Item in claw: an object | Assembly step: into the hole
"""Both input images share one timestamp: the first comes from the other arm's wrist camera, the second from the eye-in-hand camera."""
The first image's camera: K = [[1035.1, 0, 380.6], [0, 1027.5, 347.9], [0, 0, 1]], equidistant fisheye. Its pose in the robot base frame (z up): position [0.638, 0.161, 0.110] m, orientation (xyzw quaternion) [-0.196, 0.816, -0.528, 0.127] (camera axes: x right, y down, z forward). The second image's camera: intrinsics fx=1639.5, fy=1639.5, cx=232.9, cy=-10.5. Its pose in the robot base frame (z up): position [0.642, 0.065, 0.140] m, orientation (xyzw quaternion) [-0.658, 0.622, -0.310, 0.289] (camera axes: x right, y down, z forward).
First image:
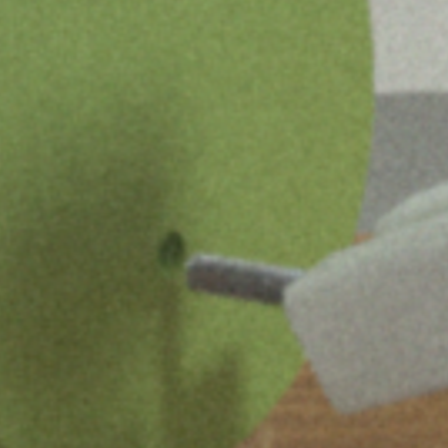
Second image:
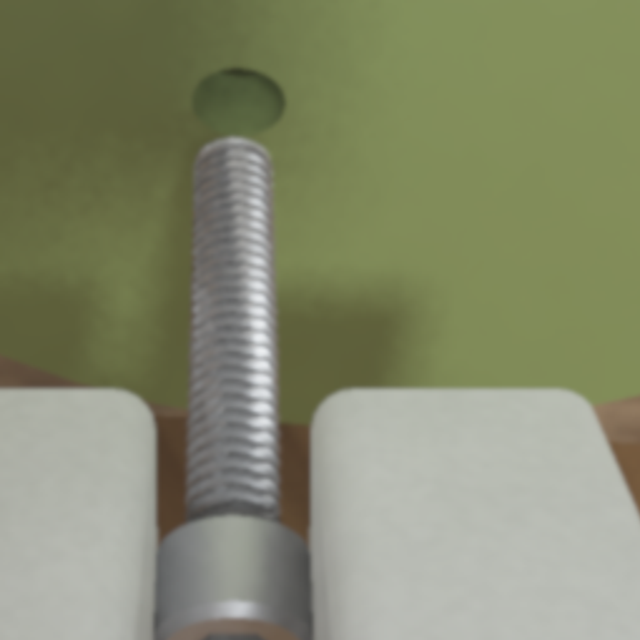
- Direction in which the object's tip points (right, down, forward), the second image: [0.00, -0.64, 0.77]

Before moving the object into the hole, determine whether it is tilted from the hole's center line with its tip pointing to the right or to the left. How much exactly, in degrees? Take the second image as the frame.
Left, 2°

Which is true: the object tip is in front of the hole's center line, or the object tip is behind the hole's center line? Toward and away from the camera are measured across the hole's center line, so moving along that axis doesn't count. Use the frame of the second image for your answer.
Behind

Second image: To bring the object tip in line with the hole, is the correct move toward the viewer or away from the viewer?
Toward
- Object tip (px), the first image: (195, 272)
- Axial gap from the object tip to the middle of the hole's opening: 4 mm
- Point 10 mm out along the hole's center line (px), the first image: (236, 266)
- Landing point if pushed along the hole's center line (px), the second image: (235, 122)
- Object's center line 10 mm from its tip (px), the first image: (263, 284)
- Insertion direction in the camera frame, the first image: [-0.89, -0.19, 0.41]
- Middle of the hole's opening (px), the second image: (238, 102)
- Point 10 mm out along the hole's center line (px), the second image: (233, 220)
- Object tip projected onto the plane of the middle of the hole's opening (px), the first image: (172, 268)
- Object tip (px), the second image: (233, 162)
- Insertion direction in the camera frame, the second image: [0.03, -0.64, 0.77]
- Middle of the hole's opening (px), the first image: (172, 255)
